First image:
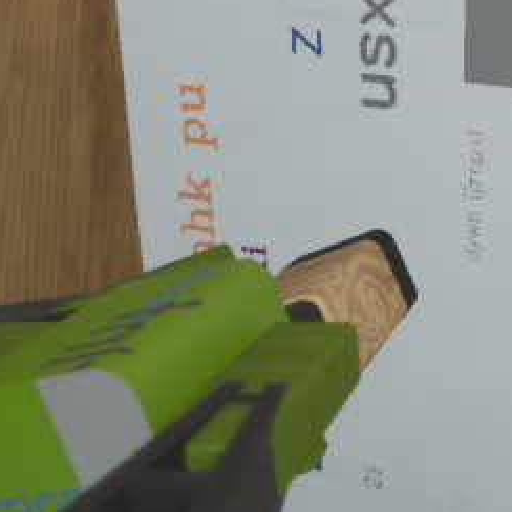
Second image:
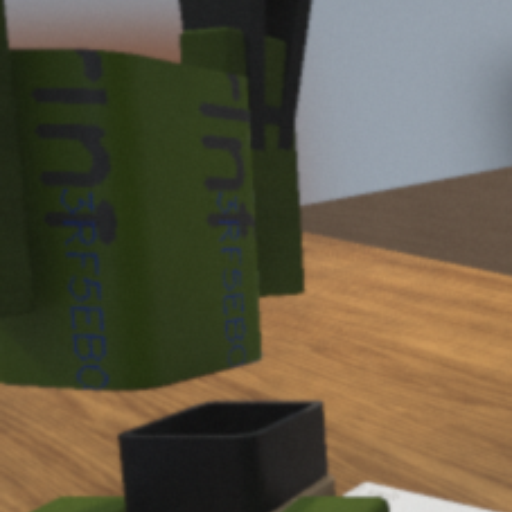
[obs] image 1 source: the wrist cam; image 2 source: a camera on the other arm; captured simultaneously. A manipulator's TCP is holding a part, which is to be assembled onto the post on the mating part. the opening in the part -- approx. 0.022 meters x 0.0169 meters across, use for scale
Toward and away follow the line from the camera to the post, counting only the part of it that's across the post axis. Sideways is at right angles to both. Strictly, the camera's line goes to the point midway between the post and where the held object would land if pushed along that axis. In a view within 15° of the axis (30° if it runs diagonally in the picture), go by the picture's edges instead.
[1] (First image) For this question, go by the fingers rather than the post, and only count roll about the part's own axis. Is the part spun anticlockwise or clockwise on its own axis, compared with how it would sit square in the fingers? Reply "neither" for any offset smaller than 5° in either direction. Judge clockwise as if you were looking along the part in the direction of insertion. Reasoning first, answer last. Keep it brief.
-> Across its leading end, its midline runs from (182, 270) to (230, 396)
Square in the fingers, that would run from (197, 268) to (216, 397)
So it's rolled about 12° anticlockwise
So: Anticlockwise
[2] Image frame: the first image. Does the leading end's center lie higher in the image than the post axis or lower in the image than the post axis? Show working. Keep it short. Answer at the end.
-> Leading end at (207, 334), post at (250, 386)
Gap along the axis ≈ 5.5 mm
Pushed straight on, it lands at (225, 320)
Its miss has a component of 66.4 px toward the top of the picture
Scale that way ≈ 6.99 px/mm
Offset = 66.4 / 6.99 = 9.5 mm
So: Higher
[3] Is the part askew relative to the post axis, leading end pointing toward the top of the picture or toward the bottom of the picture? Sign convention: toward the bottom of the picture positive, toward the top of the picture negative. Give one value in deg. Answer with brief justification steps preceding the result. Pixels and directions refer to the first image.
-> Leading end at (207, 334)
30 mm back along its center line: (75, 446)
If it were straight, that would be at (73, 438)
The difference has a component of 6.7 px toward the bottom of the picture
At about 9.71 px/mm, that's 6.7 / 9.71 = 0.7 mm
Its back end leans asin(0.7 / 30) = 1° that way, so its leading end points toward the top of the picture
So: -1
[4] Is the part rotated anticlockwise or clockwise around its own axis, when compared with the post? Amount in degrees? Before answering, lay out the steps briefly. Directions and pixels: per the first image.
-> Across its leading end, its midline runs from (182, 270) to (230, 396)
Matched to the post, that would run from (174, 272) to (239, 393)
So it's rolled about 8° clockwise
So: Clockwise, 8°
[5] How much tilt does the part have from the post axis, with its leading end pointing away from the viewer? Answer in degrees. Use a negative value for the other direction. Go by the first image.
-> -1
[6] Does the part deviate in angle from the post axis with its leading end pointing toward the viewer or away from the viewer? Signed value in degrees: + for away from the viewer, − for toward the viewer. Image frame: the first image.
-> -1
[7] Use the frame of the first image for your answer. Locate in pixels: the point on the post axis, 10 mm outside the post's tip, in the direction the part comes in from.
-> (219, 417)
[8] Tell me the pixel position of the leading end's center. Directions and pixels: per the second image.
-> (140, 369)
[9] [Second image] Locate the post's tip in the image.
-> (228, 417)
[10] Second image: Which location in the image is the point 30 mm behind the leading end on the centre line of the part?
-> (119, 107)
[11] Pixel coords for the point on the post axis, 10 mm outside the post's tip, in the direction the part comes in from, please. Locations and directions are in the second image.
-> (221, 333)
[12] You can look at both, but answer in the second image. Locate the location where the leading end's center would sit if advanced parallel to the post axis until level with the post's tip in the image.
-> (145, 415)
